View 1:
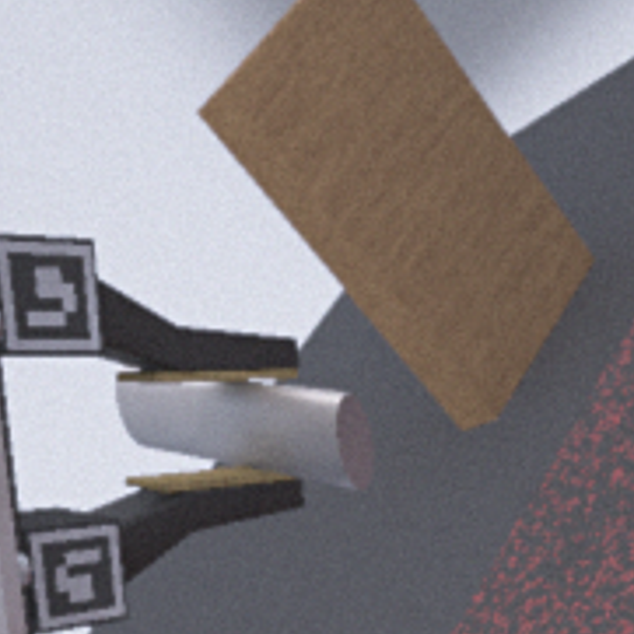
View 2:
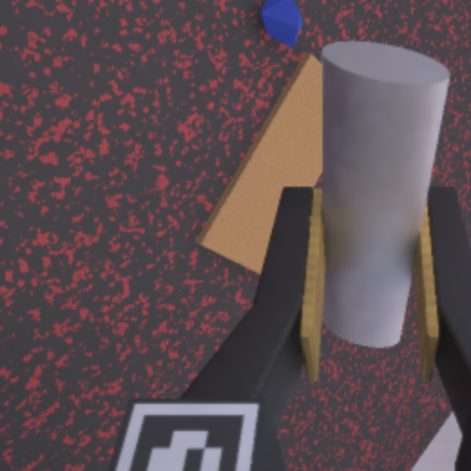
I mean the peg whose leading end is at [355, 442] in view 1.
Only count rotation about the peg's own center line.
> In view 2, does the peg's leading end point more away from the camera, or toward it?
away
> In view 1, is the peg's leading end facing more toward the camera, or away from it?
toward
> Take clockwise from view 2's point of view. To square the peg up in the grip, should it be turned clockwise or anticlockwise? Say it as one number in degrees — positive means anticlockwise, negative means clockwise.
16.3
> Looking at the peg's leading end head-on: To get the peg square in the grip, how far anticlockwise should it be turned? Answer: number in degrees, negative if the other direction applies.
-16.3
